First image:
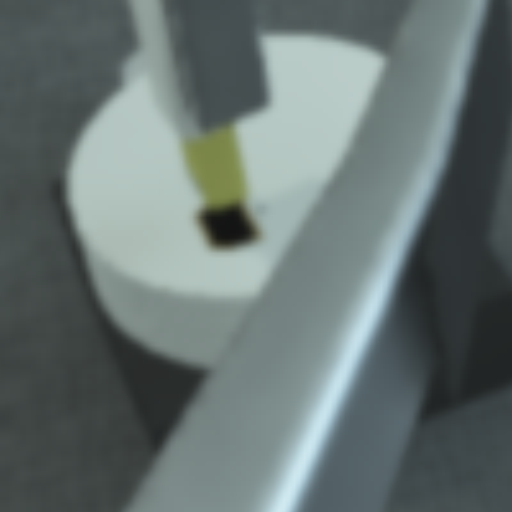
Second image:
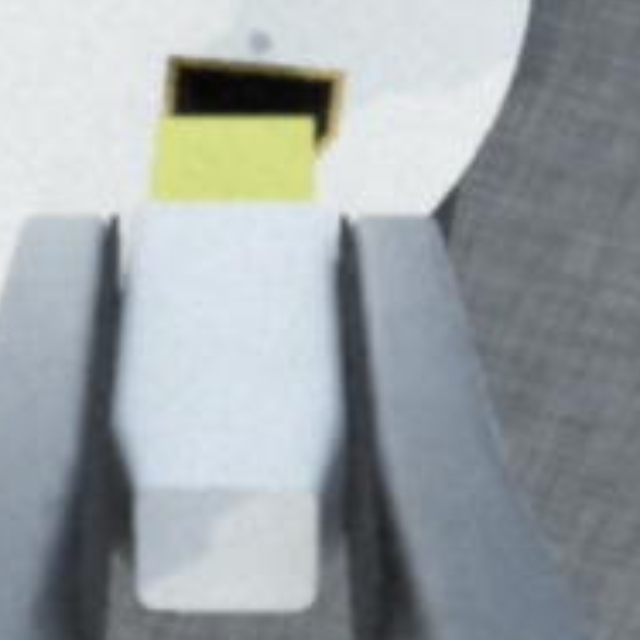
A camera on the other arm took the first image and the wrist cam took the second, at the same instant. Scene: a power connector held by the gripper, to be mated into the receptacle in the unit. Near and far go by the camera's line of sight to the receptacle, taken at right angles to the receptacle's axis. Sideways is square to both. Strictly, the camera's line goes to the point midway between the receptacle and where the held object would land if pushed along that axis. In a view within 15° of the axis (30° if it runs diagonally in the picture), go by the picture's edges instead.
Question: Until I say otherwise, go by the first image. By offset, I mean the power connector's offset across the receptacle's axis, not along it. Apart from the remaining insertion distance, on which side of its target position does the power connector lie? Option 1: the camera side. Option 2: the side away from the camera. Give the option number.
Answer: 2
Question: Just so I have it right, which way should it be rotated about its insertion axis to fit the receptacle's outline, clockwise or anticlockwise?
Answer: Clockwise
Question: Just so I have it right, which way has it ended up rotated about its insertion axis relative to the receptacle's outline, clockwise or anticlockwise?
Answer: Anticlockwise
